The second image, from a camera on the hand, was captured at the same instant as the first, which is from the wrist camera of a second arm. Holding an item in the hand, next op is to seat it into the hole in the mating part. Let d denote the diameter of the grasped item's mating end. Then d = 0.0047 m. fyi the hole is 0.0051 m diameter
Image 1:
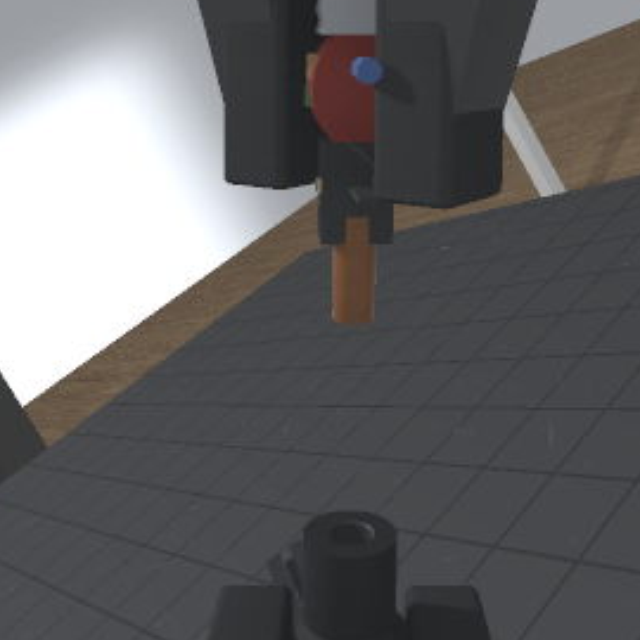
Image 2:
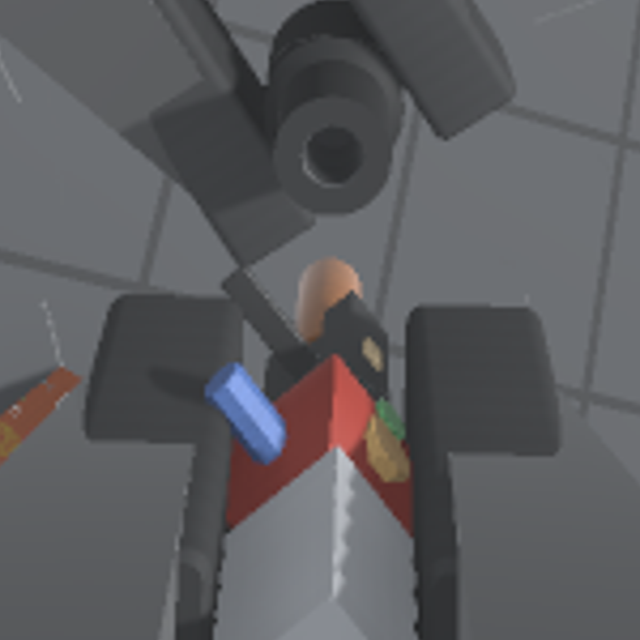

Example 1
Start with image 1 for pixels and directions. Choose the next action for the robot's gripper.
It's lined up and straight, so push it straight in.
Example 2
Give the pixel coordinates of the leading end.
[353, 318]
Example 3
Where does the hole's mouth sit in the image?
[350, 533]
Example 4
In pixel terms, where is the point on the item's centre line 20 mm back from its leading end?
[356, 139]
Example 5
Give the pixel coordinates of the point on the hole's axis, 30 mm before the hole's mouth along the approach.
[353, 272]
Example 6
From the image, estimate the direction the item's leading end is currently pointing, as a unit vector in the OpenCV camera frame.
[-0.02, 0.99, 0.10]
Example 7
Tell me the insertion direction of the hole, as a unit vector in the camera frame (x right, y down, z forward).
[-0.01, 1.00, 0.09]
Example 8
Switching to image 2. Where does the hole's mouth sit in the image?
[332, 156]
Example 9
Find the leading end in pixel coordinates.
[329, 288]
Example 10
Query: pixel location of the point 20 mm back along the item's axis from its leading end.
[323, 434]
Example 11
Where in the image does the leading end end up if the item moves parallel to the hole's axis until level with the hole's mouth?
[332, 158]
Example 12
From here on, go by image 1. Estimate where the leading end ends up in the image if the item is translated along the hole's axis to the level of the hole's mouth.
[350, 532]
